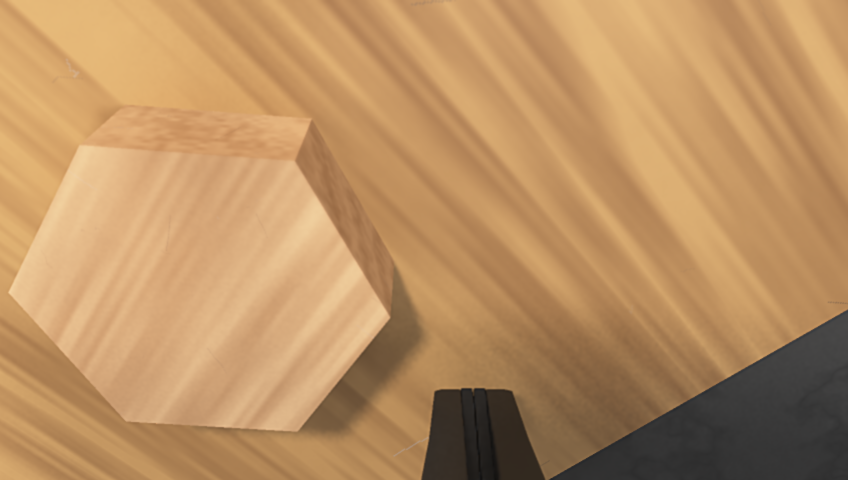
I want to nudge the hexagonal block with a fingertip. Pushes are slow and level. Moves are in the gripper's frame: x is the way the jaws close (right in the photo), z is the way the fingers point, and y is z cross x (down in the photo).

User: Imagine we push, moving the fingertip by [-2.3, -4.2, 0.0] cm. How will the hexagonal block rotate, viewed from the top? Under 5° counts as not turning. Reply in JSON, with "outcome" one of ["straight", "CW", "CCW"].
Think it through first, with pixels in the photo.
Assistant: The push goes from [472, 399] to [354, 219].
In the photo, it goes mostly up.
The center of mass is at [215, 275]. Projected to the push's height, it's at [219, 266].
The push's line passes right of the center of mass.
Pushing up, right of the center of mass, turns it counterclockwise.
Answer: {"outcome": "CCW"}
